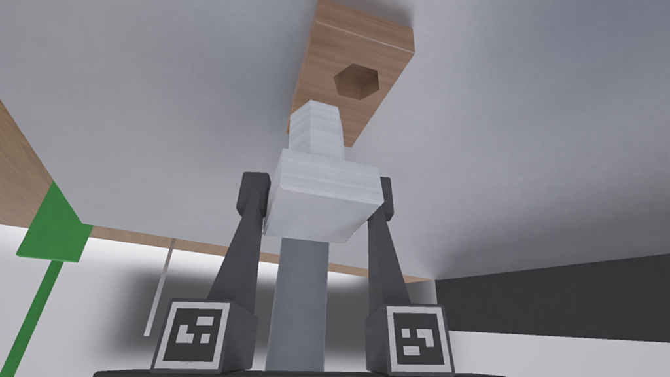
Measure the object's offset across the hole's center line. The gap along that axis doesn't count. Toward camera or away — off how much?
5.4 mm toward the camera.
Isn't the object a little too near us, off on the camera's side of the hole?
Yes
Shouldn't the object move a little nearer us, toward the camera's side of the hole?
No
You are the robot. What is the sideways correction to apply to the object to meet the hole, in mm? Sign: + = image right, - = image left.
+19.4 mm
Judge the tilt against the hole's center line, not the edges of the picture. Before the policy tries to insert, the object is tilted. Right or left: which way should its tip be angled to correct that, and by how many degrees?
Right, 5 degrees
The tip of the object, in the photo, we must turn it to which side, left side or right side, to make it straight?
right
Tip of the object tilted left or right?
Left
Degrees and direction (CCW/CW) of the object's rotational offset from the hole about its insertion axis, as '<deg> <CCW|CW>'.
3 CW
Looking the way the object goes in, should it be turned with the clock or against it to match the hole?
Against it
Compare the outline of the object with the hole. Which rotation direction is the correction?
Counterclockwise
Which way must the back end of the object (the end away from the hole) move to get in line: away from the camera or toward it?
Away from the camera
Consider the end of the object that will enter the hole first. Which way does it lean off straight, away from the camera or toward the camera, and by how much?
Away from the camera, 9°
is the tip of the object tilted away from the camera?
yes
